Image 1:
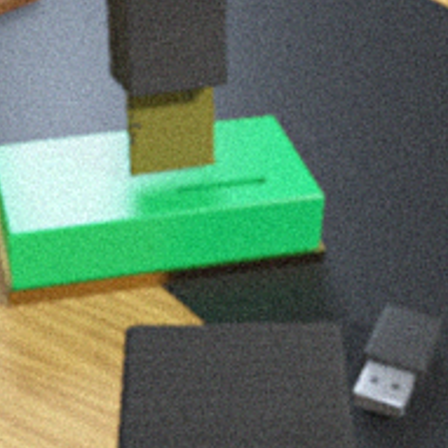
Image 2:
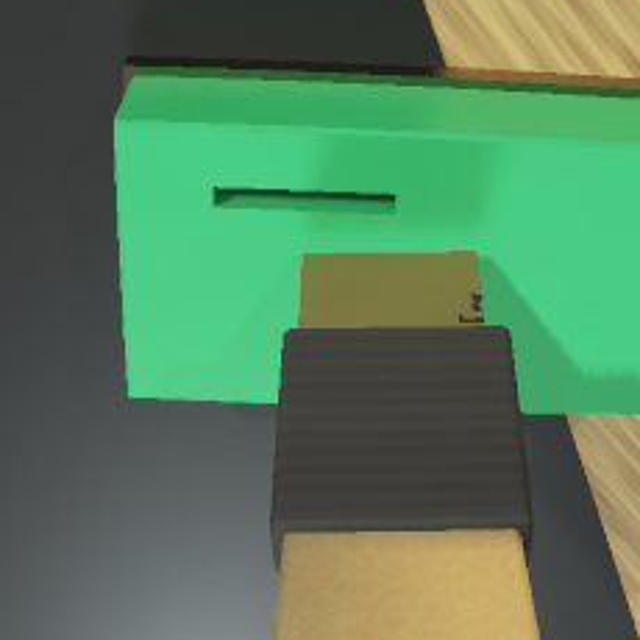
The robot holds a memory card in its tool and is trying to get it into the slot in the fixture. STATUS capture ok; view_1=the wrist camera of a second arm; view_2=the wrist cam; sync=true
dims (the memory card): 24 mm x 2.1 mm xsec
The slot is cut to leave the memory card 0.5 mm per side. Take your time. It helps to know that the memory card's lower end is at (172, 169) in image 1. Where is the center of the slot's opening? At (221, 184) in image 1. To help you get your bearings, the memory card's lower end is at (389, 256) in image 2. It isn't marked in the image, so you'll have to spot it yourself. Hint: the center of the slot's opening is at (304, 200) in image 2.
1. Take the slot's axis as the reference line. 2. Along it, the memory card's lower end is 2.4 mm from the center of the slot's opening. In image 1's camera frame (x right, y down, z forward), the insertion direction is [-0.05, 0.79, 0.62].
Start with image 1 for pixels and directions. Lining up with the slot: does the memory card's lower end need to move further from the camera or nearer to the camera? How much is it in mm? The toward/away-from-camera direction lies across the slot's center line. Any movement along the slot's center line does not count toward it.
3.3 mm nearer

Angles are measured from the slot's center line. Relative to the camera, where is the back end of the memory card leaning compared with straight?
Away from the camera

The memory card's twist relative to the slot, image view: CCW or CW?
CCW

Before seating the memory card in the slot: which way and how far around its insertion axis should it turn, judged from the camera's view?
clockwise 4°
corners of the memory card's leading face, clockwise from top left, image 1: (129, 174), (212, 162), (215, 164), (131, 177)
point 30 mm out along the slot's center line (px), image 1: (225, 86)
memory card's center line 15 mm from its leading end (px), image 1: (170, 117)
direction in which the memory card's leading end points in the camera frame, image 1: [0.01, 0.88, 0.47]
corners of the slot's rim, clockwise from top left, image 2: (213, 186), (397, 194), (395, 214), (213, 207)
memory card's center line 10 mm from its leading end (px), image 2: (390, 304)
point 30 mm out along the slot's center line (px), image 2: (293, 316)
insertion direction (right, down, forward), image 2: [-0.02, -0.50, 0.87]
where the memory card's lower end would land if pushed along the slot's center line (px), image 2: (389, 248)
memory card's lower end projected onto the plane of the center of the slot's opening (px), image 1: (172, 176)
